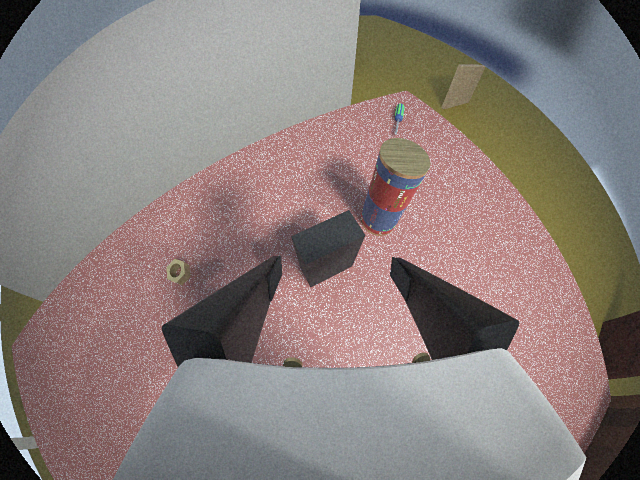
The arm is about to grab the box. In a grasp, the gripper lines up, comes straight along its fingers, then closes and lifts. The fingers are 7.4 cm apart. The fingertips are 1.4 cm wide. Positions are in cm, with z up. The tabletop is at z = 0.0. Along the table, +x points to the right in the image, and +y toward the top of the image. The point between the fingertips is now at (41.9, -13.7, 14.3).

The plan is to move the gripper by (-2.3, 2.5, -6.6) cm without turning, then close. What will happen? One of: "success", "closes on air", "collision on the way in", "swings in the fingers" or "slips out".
slips out

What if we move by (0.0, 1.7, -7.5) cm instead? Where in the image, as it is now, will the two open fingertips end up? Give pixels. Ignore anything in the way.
(294, 270) and (368, 271)

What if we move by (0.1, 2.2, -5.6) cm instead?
(293, 260) and (372, 261)

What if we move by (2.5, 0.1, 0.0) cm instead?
(319, 263) and (423, 263)

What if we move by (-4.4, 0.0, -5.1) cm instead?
(243, 280) and (324, 283)
